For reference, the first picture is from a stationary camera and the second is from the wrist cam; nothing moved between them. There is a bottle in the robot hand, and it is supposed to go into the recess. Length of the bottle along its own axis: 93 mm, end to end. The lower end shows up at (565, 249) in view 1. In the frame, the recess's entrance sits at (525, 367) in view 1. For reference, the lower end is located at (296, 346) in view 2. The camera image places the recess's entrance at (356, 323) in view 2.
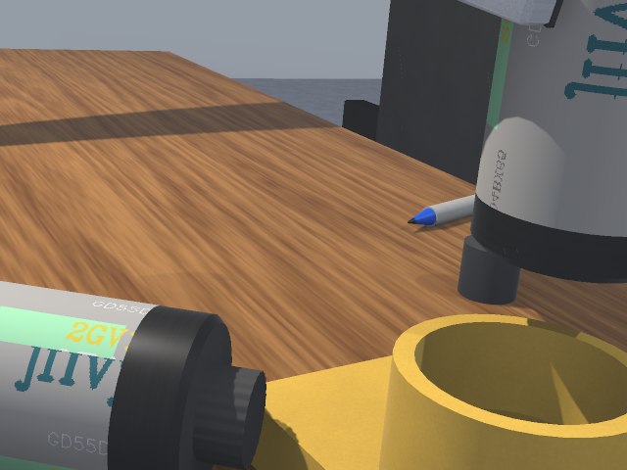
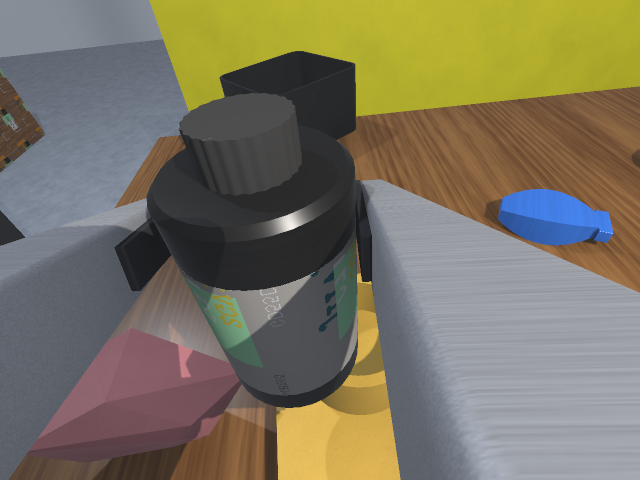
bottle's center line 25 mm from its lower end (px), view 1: (584, 152)
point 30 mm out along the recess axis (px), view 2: (355, 283)
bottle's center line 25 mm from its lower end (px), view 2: (286, 308)
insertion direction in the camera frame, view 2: [0.09, 0.72, 0.68]
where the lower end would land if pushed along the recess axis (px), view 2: (302, 368)
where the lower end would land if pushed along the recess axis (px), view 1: (553, 319)

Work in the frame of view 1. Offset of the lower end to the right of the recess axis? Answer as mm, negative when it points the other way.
4

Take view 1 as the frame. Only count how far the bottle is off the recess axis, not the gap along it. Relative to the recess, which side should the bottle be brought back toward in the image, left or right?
Left

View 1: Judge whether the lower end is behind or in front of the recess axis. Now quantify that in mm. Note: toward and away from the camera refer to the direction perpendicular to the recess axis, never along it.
32 mm behind
